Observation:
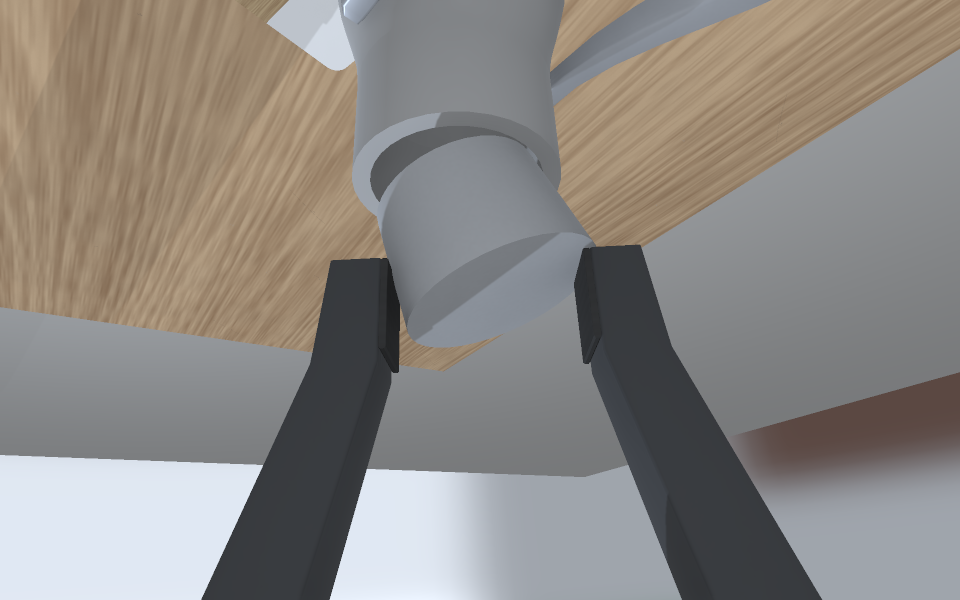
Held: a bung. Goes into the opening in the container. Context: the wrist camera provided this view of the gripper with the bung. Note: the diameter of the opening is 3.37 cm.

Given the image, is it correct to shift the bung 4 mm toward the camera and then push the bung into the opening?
No. That move goes the wrong way. Tilt the bung's back end 20° left, pivoting on its leading end. Shift the bung 4 mm away from the camera. Then slide it straight in.
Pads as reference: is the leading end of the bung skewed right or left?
left
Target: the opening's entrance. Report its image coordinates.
(457, 184)
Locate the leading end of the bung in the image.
(457, 197)
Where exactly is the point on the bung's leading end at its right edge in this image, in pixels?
(532, 172)
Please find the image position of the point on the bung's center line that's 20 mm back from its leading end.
(499, 285)
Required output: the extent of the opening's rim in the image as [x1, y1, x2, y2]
[370, 125, 543, 230]
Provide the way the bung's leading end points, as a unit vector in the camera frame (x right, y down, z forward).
[-0.38, -0.84, 0.40]
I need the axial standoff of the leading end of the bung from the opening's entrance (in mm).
5 mm
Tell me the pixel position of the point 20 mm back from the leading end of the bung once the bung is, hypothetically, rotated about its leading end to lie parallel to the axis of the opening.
(459, 294)
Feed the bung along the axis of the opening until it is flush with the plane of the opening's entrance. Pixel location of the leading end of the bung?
(456, 173)
